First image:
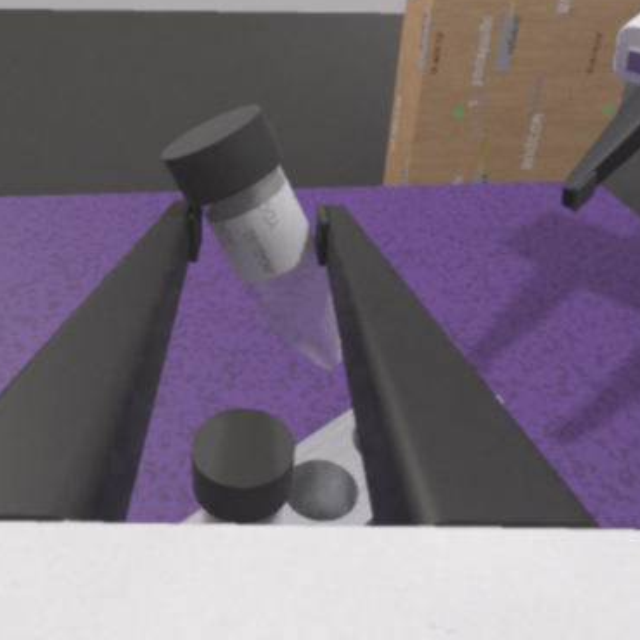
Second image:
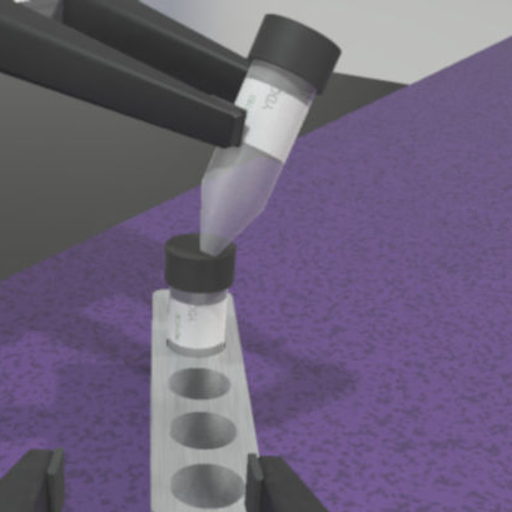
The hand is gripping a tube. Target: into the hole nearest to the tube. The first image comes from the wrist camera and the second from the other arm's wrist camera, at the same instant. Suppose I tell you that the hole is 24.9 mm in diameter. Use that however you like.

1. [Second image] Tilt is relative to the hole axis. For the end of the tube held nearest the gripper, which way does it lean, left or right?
right

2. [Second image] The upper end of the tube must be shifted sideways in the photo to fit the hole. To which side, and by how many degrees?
Left, 21°

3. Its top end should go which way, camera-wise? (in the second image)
Toward the camera.
